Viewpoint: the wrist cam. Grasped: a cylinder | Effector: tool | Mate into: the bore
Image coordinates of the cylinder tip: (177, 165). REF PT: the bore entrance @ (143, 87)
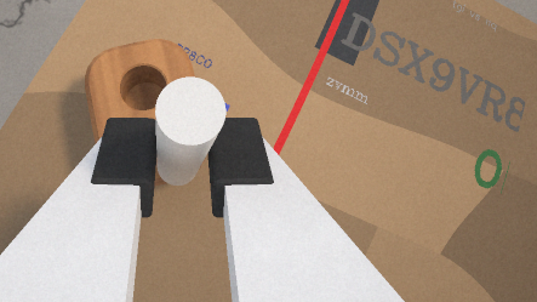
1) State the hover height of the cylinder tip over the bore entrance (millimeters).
3.2
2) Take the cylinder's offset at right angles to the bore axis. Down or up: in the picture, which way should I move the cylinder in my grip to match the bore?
up
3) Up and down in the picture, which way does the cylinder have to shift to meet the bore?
Up
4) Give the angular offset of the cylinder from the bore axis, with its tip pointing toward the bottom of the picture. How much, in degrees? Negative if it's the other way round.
-2
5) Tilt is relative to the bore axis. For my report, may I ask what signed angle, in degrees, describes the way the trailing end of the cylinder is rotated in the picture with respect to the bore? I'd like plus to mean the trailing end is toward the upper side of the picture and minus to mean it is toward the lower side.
-2°
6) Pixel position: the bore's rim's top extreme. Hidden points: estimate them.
(143, 64)
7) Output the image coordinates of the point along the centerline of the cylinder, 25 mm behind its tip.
(181, 149)
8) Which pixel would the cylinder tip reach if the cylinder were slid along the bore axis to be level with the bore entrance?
(177, 167)
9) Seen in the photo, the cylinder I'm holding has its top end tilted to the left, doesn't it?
No
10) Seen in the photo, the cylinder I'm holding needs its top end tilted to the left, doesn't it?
Yes
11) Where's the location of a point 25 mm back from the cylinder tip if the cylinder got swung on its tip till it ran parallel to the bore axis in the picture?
(176, 145)
